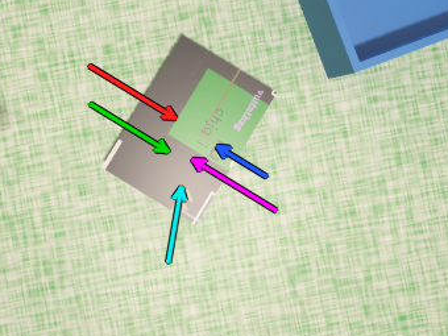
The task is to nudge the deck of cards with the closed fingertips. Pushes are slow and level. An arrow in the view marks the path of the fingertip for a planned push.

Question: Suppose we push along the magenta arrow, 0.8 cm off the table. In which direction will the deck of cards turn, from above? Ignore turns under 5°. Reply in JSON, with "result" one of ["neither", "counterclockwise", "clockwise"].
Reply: {"result": "clockwise"}
